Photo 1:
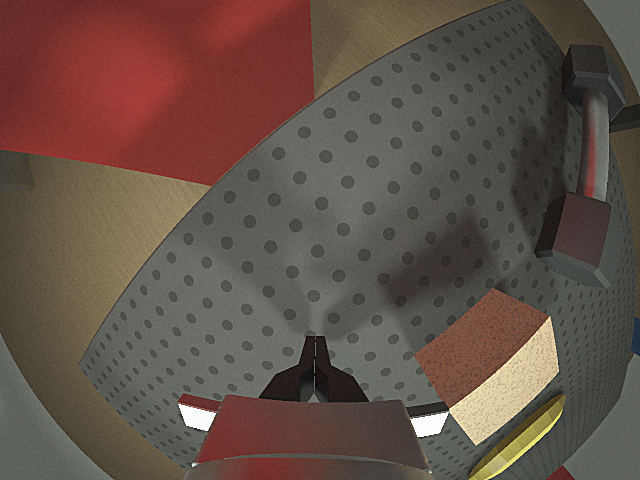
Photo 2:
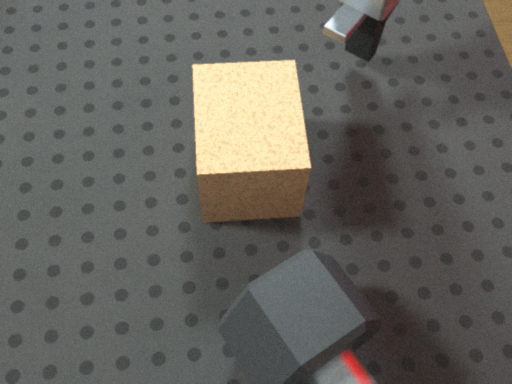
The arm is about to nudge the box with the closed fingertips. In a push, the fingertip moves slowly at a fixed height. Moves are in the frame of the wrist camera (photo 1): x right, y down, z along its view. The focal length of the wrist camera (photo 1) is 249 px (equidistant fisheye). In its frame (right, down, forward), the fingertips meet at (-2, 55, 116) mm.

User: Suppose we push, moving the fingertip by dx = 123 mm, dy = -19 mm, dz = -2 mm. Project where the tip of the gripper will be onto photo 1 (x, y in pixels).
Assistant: (519, 299)

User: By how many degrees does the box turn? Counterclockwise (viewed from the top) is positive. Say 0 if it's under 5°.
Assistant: -24

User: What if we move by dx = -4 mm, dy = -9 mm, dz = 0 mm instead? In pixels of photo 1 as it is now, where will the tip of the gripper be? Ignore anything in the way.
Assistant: (306, 333)

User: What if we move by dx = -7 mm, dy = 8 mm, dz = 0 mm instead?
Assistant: (301, 363)
